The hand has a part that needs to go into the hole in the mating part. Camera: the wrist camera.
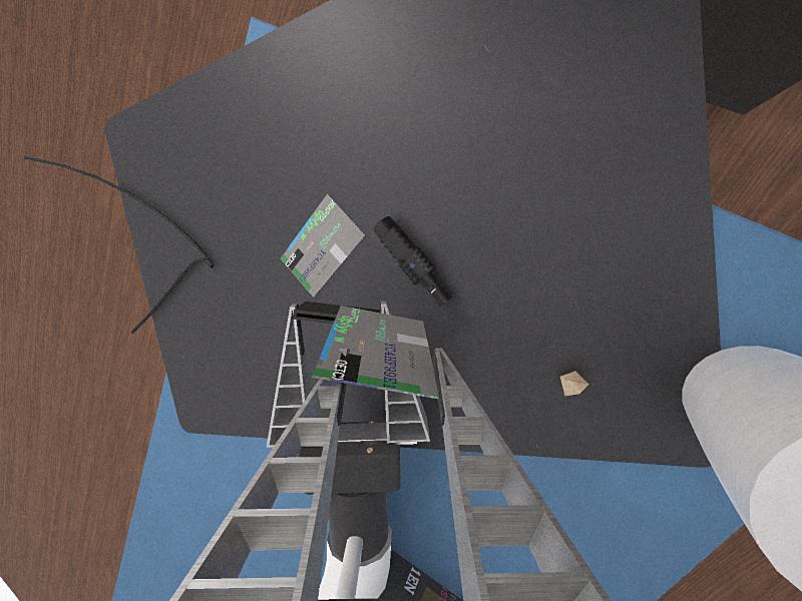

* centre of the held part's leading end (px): (382, 313)
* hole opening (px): (336, 319)
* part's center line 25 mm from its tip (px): (381, 329)
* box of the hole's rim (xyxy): [296, 313, 376, 325]
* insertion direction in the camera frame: [-0.05, -0.15, 0.99]
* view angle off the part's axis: 21.1°
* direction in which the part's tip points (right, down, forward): [-0.03, -0.32, 0.95]
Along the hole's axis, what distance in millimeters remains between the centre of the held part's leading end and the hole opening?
Can't tell exactly from nearly end-on: roughly 11 to 38 mm. A look from the side would help.
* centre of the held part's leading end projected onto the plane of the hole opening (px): (382, 309)
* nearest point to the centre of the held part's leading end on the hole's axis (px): (333, 325)
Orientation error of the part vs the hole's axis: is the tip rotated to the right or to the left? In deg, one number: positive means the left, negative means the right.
-1.2
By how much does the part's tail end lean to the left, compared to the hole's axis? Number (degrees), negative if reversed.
+1.2
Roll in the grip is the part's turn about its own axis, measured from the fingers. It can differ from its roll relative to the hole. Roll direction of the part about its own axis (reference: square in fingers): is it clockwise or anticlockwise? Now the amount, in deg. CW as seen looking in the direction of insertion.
clockwise, 11.5°
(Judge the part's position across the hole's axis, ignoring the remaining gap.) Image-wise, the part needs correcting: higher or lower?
Lower
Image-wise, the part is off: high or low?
High
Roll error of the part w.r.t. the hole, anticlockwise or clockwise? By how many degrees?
clockwise, 4.4°
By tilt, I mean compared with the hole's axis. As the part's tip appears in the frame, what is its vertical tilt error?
Tip tilted up
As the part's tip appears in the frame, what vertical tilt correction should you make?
Tip tilted down
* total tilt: 10.1°
